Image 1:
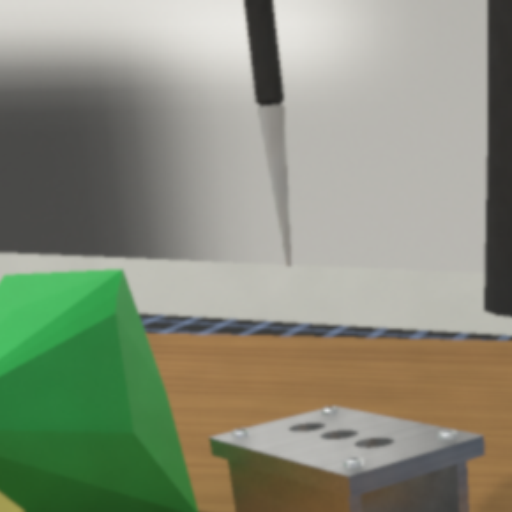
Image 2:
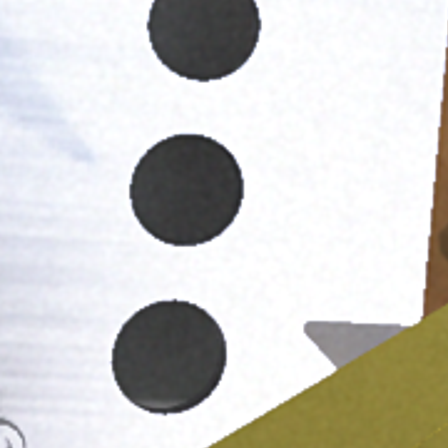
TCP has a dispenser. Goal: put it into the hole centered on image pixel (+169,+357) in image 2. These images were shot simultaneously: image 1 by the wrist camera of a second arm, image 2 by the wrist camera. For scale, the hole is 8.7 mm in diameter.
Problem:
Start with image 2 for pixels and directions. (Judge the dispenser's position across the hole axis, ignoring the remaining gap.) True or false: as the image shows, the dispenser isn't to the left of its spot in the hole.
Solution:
True
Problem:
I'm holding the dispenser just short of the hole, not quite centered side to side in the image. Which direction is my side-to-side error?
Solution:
Rightward.
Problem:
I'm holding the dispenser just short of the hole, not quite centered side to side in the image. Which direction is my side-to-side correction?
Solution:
Leftward.
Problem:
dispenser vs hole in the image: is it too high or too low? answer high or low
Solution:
high
